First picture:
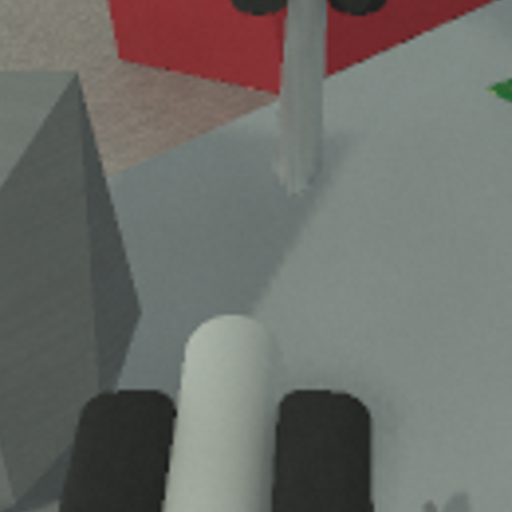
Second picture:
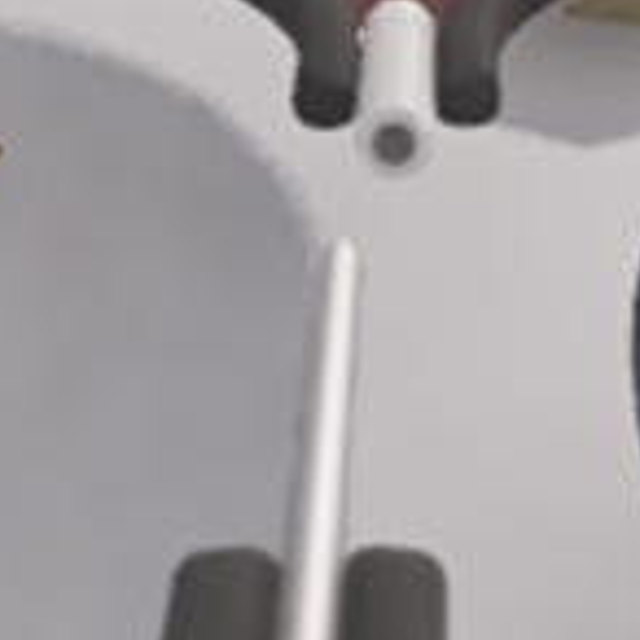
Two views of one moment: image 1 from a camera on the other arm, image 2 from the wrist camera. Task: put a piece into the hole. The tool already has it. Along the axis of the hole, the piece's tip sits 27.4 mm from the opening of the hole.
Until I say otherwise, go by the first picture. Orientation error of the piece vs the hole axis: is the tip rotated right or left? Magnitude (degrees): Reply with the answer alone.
0°
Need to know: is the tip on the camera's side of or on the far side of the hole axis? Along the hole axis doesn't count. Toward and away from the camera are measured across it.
camera's side
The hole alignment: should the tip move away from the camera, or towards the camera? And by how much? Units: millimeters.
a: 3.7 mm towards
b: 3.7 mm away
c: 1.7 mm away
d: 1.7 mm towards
c
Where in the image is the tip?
(295, 197)
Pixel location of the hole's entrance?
(234, 354)
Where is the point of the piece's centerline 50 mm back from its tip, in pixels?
(306, 12)
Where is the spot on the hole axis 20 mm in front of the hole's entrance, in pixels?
(245, 245)
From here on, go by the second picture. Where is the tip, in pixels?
(341, 240)
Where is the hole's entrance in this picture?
(394, 144)
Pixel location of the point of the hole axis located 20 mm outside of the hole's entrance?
(390, 221)
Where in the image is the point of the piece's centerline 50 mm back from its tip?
(315, 518)
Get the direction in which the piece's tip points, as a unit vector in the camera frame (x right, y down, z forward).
[0.00, -0.53, 0.85]
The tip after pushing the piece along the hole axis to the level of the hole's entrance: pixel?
(350, 133)
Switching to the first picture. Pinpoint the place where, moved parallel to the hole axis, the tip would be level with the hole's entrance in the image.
(287, 341)
